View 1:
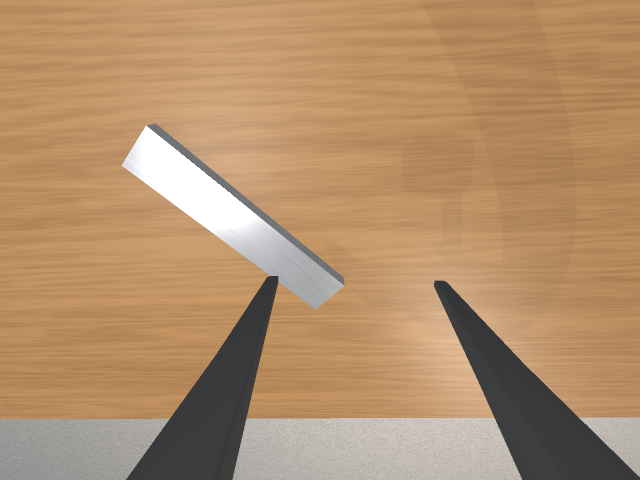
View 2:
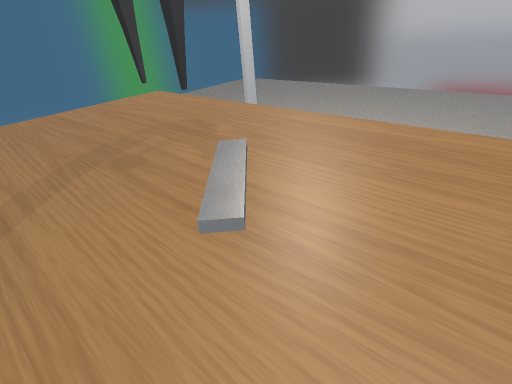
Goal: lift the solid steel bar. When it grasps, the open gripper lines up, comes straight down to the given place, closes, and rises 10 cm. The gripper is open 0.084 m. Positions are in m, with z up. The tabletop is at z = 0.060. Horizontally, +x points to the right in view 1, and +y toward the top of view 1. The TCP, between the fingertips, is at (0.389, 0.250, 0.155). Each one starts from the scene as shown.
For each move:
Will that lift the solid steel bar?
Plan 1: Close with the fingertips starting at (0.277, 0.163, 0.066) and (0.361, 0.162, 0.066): No
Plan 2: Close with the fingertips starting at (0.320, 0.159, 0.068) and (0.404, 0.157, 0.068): No
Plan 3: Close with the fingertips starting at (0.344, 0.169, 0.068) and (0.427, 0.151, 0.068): No
